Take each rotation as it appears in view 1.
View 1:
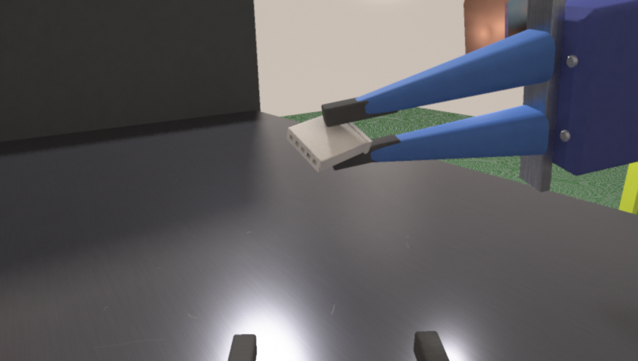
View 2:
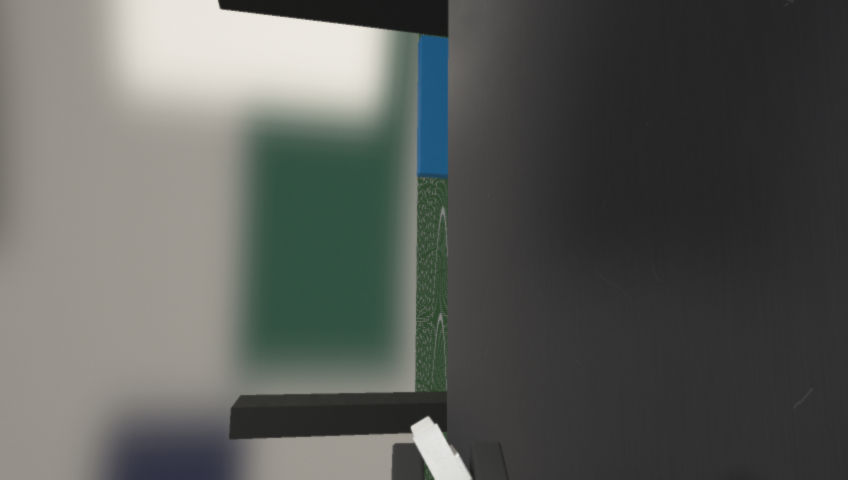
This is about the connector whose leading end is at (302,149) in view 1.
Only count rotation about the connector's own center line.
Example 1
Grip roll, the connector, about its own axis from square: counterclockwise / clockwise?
clockwise
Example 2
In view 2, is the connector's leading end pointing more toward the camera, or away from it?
away
